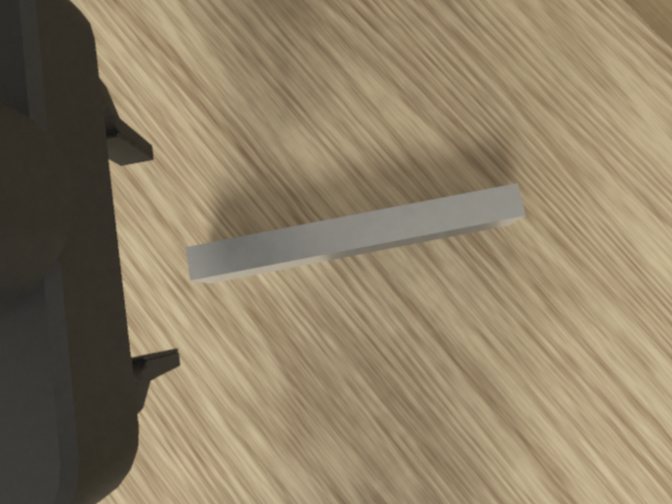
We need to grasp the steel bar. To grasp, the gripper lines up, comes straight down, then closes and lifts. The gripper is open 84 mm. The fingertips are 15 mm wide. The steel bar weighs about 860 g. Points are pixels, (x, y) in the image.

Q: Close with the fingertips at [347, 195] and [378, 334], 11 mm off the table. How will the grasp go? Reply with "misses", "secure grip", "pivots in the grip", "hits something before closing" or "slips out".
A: secure grip
